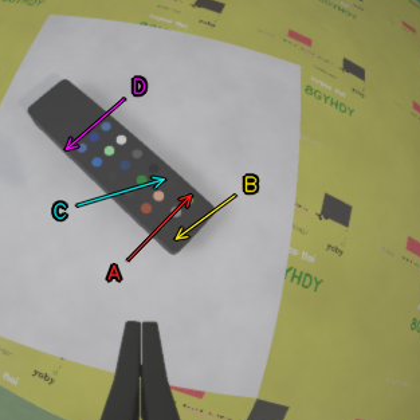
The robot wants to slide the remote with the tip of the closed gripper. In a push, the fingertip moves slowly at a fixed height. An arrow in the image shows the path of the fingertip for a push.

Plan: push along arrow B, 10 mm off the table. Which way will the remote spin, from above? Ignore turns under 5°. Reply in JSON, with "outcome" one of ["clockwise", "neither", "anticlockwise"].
{"outcome": "clockwise"}
